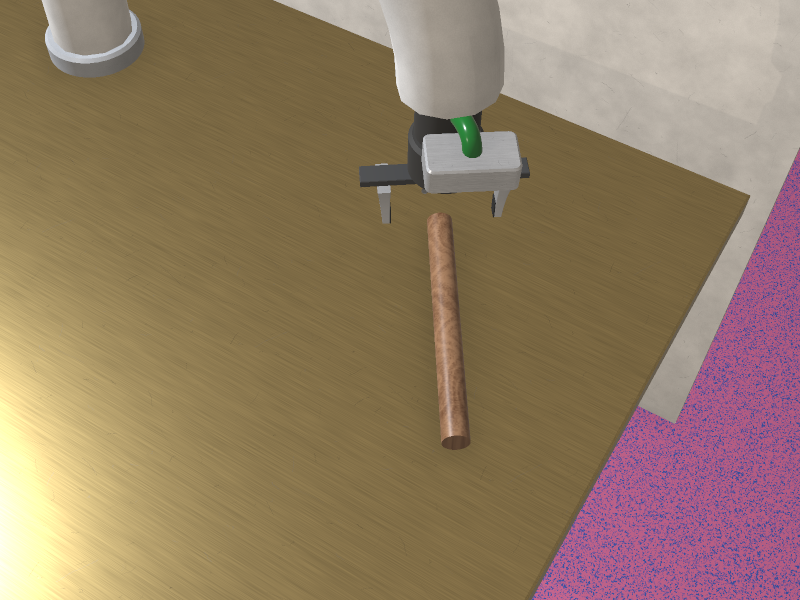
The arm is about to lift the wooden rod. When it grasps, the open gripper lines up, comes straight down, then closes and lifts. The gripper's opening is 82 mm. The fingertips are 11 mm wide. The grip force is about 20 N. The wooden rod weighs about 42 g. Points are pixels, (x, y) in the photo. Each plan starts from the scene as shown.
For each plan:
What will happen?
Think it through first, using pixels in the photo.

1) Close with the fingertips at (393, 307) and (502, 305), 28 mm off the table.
Way in: clear.
Between the pads: nothing. They close 8 mm short of it.
Answer: The fingers miss it, and close on air.

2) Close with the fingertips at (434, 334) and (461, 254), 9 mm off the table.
Way in: a finger hits the wooden rod at (440, 328).
Answer: A finger hits the wooden rod on the way in.

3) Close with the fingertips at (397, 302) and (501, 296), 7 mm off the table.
Way in: clear.
The fingers overlap it by 14 mm from their tips.
Width at the pads: 20 mm
Once gripped, the pads press on it head-on.
Weight: about 42 g
Center of mass: (447, 323), 25 mm horizontally from the middle of where it's gripped
The pads can hold that.
Answer: It's held firmly, and lifts cleanly.

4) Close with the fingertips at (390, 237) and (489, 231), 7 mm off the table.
Way in: clear.
The fingers overlap it by 14 mm from their tips.
Width at the pads: 20 mm
Once gripped, the pads press on it head-on.
Weight: about 42 g
Center of mass: (447, 323), 92 mm horizontally from the middle of where it's gripped
The pads can hold that.
Answer: It's held firmly, and lifts cleanly.

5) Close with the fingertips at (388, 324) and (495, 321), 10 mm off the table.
Way in: clear.
The fingers overlap it by 11 mm from their tips.
Width at the pads: 20 mm
Once gripped, the pads press on it head-on.
Weight: about 42 g
Center of mass: (447, 323), 1 mm horizontally from the middle of where it's gripped
The pads can hold that.
Answer: It's held firmly, and lifts cleanly.

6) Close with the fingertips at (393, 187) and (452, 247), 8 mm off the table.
Way in: a finger hits the wooden rod at (448, 242).
Answer: A finger hits the wooden rod on the way in.
